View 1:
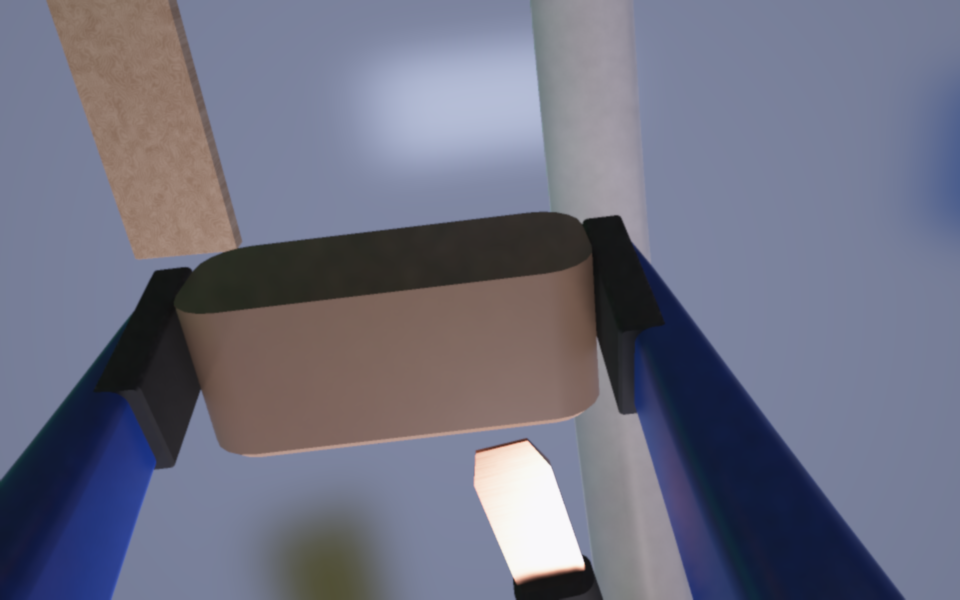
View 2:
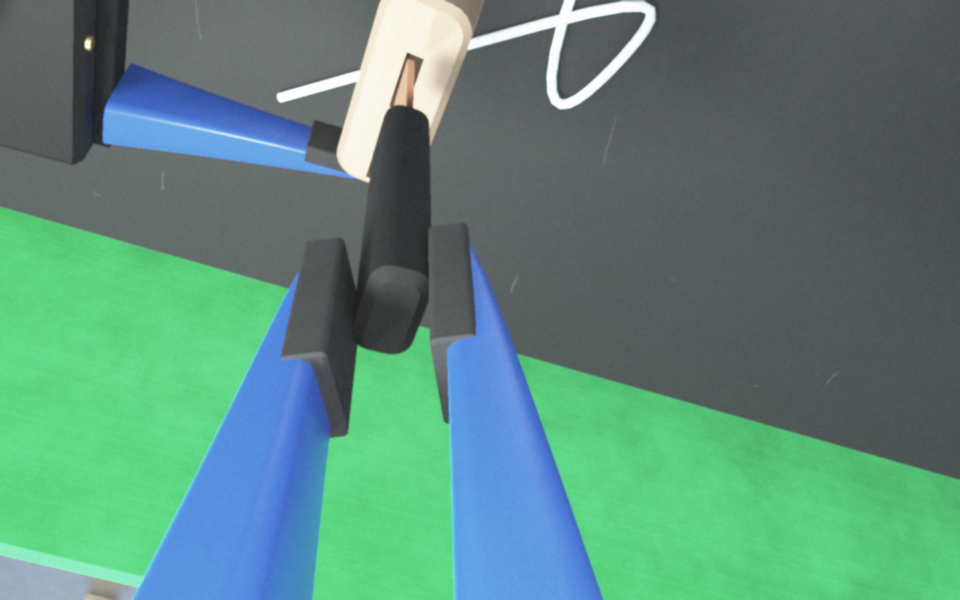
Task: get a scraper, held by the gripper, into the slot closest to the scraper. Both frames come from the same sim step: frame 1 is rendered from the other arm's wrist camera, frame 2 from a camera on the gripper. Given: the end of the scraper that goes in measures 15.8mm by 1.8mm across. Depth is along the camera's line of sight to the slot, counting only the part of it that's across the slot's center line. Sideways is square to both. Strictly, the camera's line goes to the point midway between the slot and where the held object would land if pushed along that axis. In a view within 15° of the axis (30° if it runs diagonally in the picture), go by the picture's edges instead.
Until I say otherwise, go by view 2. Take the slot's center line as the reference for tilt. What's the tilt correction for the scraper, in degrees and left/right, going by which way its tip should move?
7.3° right

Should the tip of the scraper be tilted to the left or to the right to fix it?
The tip should be tilted to the right.

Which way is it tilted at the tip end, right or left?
left

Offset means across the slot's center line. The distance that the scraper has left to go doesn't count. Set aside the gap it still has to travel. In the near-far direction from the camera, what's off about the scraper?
It's too near the camera.

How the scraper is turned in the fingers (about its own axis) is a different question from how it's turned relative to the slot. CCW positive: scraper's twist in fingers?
-25.4°

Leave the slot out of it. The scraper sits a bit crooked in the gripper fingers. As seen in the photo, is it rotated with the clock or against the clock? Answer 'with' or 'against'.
with

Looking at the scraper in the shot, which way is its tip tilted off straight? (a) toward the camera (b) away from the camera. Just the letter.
b

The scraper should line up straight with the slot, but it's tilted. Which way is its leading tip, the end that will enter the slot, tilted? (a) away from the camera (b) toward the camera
a
